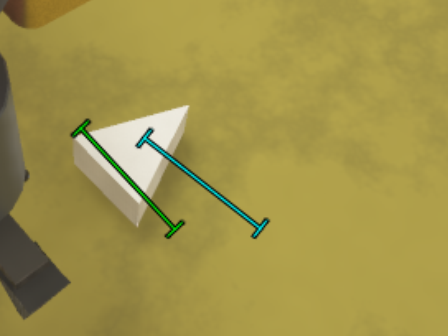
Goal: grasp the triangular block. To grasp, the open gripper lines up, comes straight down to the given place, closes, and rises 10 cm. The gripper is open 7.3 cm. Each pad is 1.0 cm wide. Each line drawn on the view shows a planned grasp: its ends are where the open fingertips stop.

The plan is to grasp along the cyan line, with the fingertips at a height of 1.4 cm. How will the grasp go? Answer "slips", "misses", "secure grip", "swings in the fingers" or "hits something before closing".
hits something before closing
